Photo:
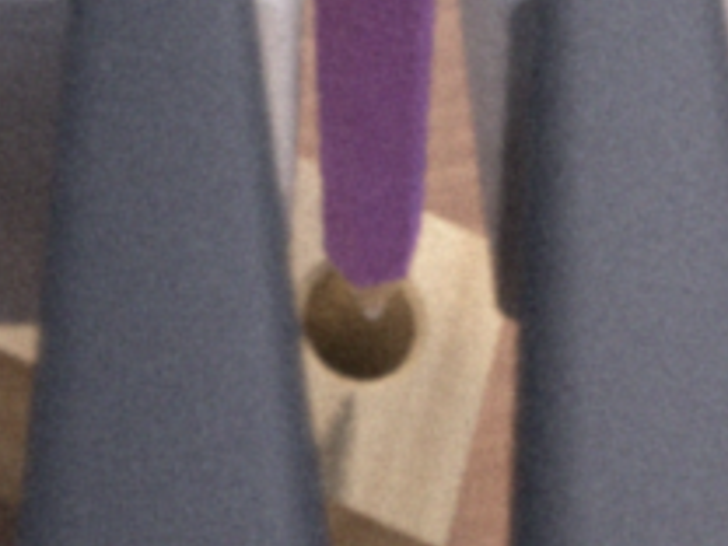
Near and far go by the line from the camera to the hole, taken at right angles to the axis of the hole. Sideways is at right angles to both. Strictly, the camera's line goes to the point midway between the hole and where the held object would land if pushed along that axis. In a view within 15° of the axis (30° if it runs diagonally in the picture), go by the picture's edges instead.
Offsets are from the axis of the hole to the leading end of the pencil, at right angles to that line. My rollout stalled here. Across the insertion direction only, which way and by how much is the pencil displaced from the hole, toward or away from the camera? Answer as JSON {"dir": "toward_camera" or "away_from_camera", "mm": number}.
{"dir": "toward_camera", "mm": 1.9}

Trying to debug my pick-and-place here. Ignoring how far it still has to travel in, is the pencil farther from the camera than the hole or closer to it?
Closer

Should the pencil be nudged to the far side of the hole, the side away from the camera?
Yes

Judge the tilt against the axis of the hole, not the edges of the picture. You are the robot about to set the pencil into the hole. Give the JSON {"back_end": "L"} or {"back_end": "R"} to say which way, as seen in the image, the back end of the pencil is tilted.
{"back_end": "L"}

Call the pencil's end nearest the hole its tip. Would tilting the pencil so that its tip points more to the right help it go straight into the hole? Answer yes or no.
no

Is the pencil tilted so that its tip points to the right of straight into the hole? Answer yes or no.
yes
